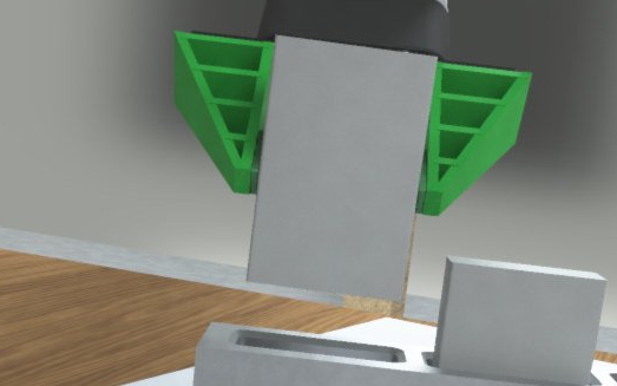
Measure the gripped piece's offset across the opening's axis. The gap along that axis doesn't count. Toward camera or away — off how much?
3 mm toward the camera.
